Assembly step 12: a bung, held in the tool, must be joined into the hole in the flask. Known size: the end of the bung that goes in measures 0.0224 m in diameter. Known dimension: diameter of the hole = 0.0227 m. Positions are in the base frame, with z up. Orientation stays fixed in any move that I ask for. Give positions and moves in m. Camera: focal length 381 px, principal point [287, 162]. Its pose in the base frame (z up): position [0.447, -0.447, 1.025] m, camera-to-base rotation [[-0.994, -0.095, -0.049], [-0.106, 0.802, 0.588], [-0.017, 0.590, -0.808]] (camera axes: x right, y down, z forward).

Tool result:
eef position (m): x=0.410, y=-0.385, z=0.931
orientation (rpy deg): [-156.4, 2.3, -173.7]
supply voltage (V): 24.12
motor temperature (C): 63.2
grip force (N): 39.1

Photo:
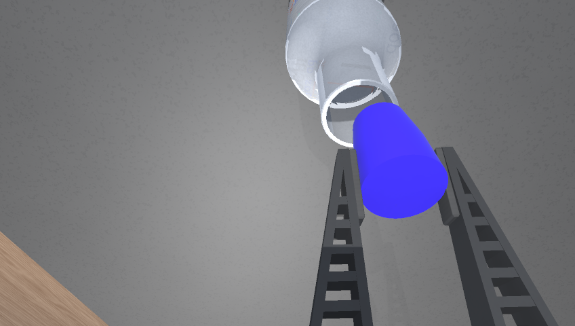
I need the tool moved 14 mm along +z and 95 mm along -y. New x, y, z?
x=0.410, y=-0.480, z=0.945

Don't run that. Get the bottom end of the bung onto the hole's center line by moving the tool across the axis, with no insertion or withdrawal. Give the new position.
x=0.417, y=-0.387, z=0.931

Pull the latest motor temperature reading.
63.2 C
